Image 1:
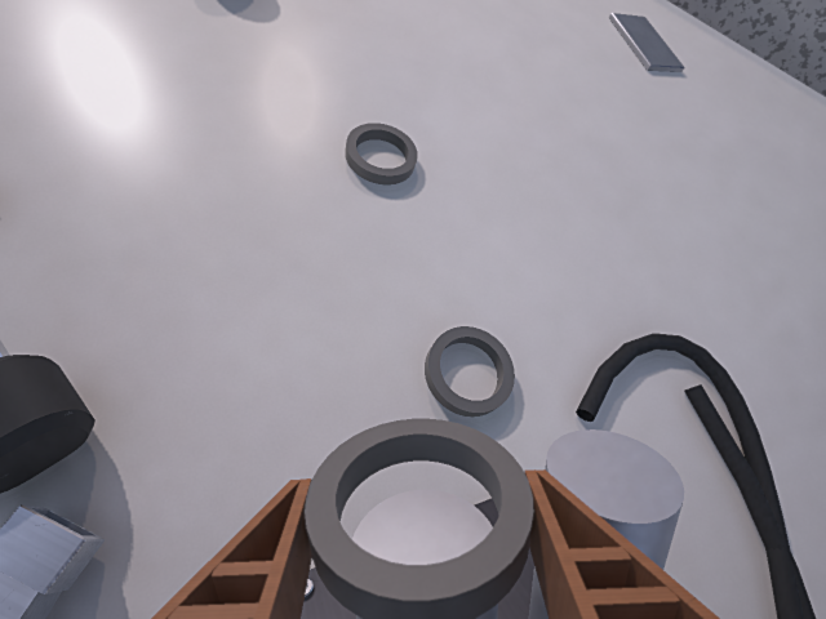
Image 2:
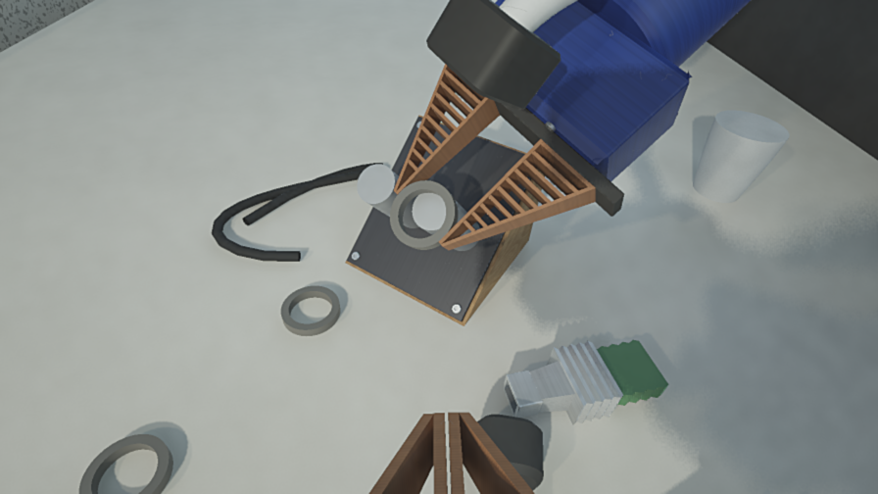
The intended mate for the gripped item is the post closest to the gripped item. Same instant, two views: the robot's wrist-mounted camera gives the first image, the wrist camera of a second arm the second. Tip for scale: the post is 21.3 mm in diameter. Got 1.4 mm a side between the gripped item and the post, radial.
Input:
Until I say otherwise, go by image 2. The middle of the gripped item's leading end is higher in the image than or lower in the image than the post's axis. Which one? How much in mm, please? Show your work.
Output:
Leading end at (425, 216), post at (432, 208)
Gap along the axis ≈ 0.2 mm
Pushed straight on, it lands at (426, 216)
Its miss has a component of 7.3 px down in the image
Scale that way ≈ 2.0 px/mm
Offset = 7.3 / 2.0 = 3.6 mm
Final answer: lower, 3.6 mm

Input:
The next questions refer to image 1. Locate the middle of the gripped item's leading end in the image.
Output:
(419, 517)

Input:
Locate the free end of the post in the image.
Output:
(424, 547)

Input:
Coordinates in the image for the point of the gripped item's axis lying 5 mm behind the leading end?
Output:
(418, 492)

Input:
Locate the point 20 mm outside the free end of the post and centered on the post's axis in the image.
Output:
(420, 434)

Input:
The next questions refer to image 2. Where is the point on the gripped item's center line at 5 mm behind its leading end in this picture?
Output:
(422, 214)

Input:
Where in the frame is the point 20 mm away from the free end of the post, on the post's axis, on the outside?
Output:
(418, 196)

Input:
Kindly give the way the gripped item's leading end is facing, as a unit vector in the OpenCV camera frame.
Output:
[0.31, 0.20, 0.93]

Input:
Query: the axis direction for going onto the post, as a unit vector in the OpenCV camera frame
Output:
[0.31, 0.20, 0.93]

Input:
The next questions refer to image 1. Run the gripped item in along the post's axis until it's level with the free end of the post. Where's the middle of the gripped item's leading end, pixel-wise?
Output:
(419, 518)
